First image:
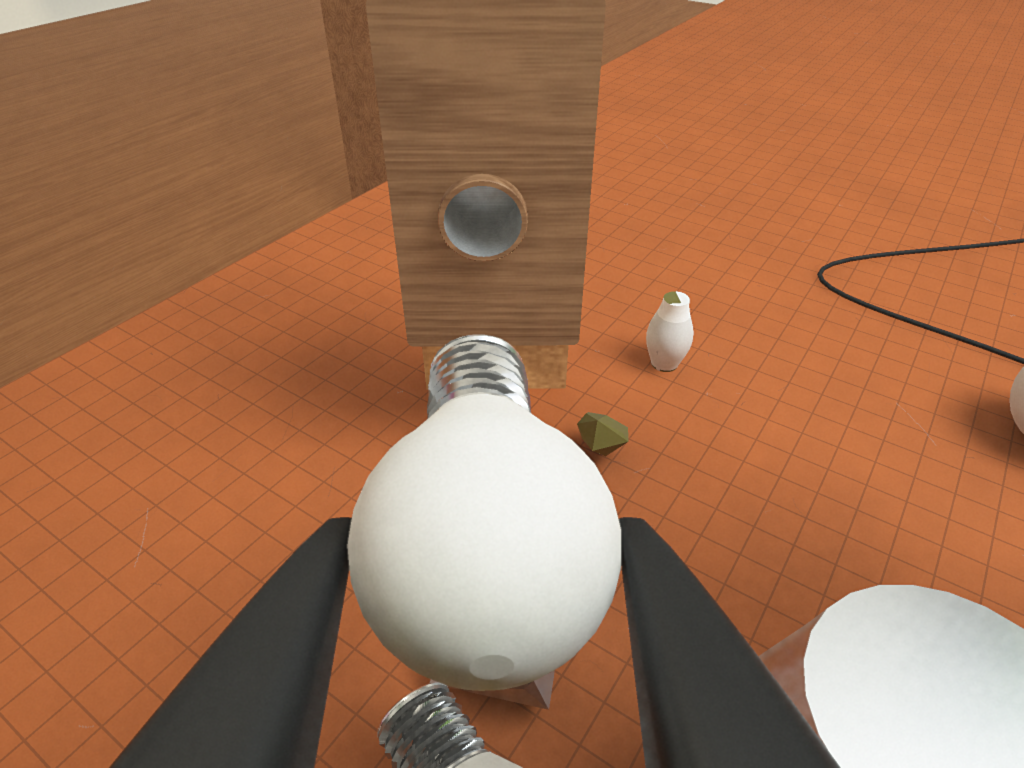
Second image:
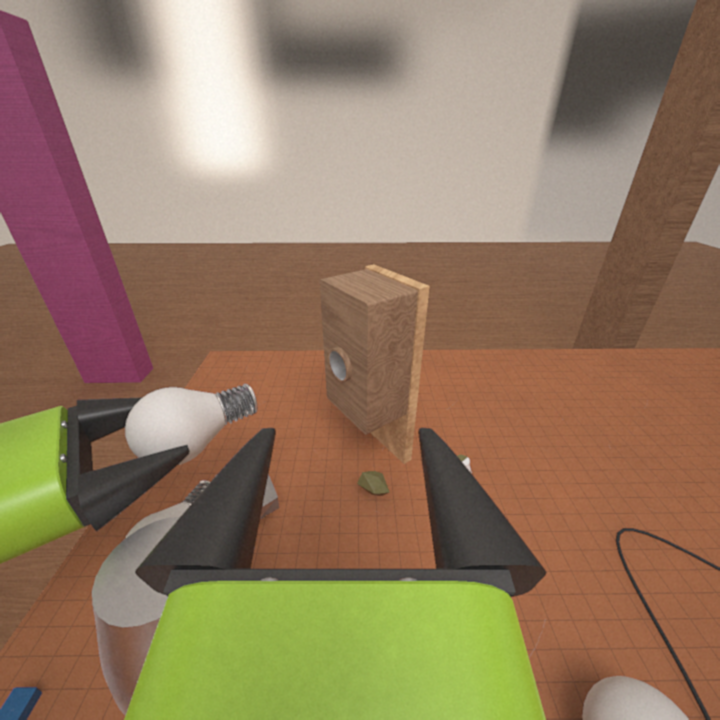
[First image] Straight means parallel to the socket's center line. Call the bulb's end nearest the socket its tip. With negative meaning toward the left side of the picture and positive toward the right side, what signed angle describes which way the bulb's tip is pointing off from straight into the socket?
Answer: -3°

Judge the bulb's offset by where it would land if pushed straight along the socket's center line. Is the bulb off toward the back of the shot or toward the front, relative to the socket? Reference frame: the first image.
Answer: Toward the back

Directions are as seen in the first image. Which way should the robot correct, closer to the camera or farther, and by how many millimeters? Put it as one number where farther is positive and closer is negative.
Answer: -1.2 mm

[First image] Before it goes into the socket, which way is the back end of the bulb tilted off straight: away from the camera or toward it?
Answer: The back end is tilted 4° toward the camera.

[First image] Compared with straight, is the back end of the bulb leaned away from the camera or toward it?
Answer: Toward the camera
